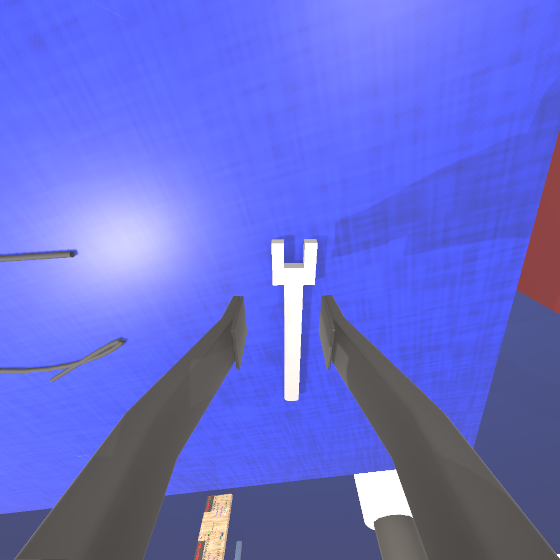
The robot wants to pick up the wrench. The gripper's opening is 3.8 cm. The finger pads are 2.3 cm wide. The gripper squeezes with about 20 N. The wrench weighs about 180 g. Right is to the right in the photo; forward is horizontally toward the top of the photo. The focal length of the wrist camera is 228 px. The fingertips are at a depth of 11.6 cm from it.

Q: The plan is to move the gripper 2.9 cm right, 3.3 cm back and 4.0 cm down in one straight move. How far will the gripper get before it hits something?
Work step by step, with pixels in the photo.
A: Path of the gripper's tip: [282, 314] to [320, 317]
Height above the table: 6.0 cm to 2.0 cm
Nothing is in the way.
Answer: All the way

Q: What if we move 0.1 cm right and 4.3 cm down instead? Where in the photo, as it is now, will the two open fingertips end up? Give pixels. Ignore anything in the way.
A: [255, 275] and [311, 274]

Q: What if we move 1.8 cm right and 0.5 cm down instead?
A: [280, 308] and [352, 307]

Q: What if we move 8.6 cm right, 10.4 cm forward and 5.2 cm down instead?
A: [419, 80] and [497, 78]

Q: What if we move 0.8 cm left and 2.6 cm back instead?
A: [234, 351] and [301, 351]

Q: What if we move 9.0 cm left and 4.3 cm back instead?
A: [102, 370] and [164, 370]

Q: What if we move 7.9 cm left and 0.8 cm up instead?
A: [79, 324] and [158, 323]

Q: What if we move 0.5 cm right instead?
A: [256, 314] and [330, 313]

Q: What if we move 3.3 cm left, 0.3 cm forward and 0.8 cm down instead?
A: [185, 300] and [256, 299]
